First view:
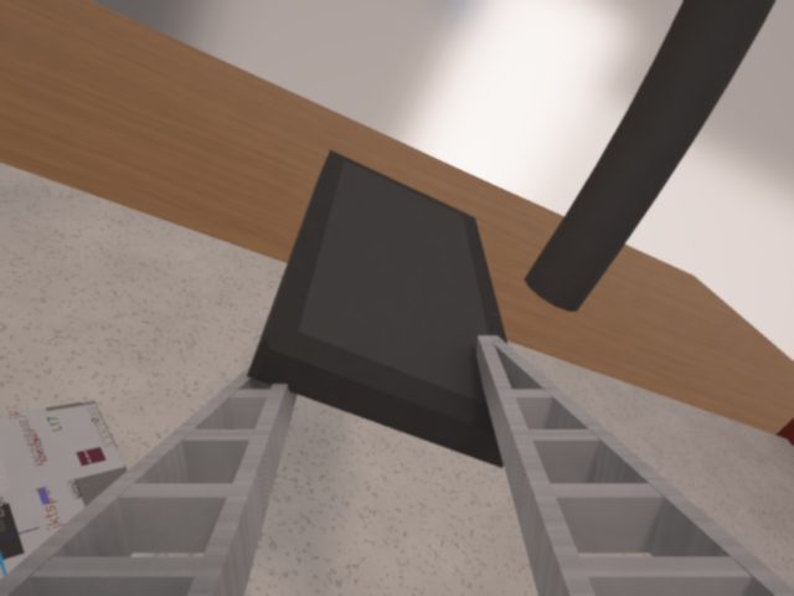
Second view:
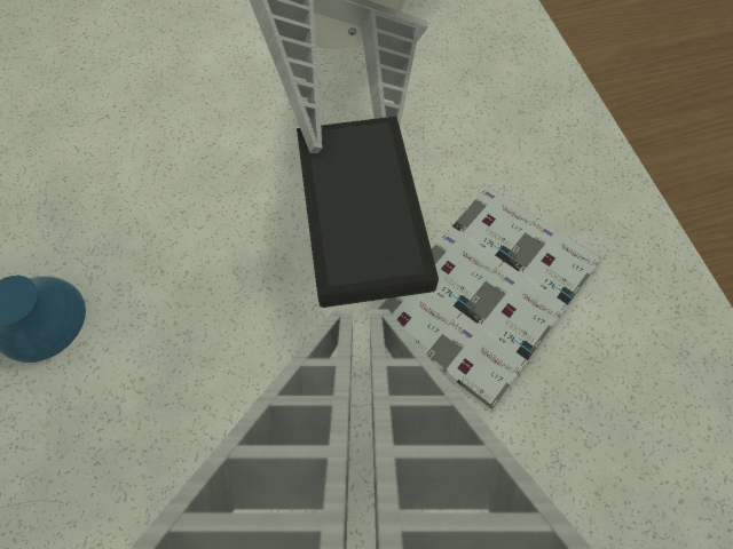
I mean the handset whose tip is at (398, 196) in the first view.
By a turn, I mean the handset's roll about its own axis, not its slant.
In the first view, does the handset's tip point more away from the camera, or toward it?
Away
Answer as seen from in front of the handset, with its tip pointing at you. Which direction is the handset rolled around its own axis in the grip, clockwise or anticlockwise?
Anticlockwise
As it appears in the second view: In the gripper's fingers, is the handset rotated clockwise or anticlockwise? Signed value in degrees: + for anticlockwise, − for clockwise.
+26
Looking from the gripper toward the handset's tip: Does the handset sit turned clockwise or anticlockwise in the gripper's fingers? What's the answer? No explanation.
Clockwise
